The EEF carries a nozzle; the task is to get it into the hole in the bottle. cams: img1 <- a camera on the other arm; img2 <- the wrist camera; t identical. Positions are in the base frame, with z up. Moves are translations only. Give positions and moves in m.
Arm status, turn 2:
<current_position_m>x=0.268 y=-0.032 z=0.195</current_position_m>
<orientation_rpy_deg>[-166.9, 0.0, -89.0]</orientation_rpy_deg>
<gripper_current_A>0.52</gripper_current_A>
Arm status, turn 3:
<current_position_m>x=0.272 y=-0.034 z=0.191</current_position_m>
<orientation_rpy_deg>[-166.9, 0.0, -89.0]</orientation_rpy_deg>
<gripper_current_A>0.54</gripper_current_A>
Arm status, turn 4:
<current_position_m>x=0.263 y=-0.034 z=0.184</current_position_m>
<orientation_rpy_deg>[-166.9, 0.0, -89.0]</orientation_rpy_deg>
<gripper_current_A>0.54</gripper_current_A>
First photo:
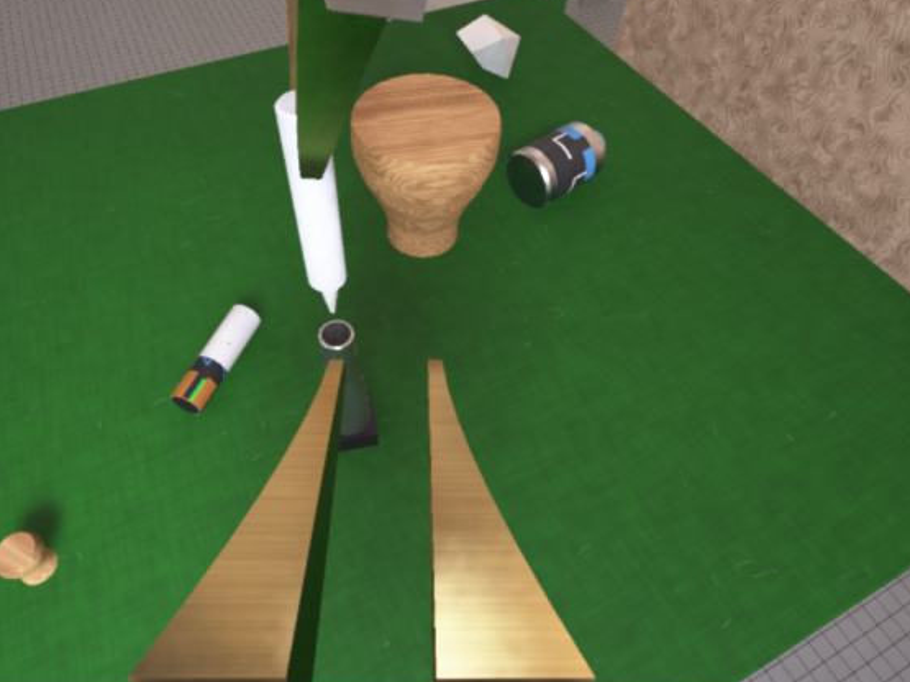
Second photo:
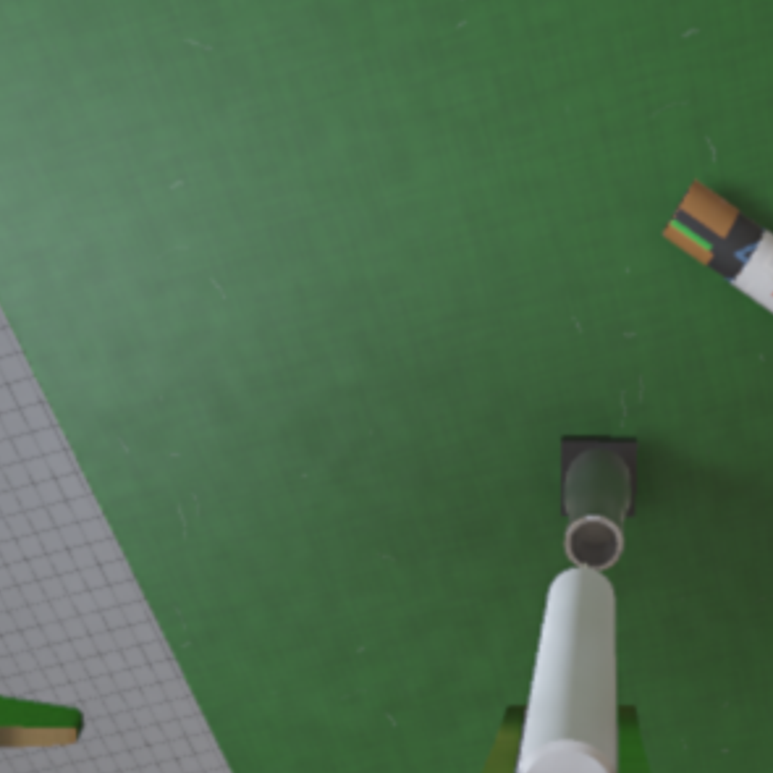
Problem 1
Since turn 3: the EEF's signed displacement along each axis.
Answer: x=-0.009 y=0.000 z=-0.007
